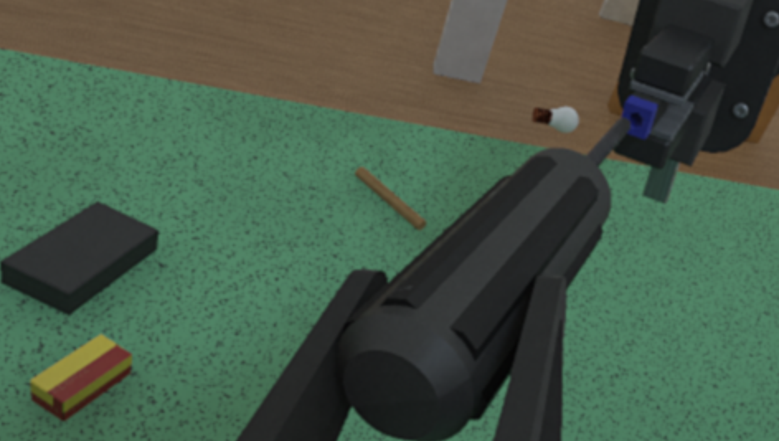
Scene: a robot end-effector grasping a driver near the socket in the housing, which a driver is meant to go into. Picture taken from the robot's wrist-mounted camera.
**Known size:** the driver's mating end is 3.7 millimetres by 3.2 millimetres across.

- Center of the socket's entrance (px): (635, 120)
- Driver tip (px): (624, 123)
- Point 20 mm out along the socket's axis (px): (612, 148)
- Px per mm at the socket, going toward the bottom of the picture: 3.7
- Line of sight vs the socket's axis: 25°
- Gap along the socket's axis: 12 mm
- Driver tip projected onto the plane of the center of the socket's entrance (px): (638, 108)
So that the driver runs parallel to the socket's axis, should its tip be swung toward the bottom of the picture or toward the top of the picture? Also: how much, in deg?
0°
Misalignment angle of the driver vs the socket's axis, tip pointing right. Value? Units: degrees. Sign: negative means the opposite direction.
0
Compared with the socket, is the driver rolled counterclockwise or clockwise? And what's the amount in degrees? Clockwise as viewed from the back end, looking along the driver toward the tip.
Unclear from this view: probably between 9° clockwise and 20° counterclockwise. I'd look again from closer, or from another side.
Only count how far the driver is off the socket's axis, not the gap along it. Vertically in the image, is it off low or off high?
High
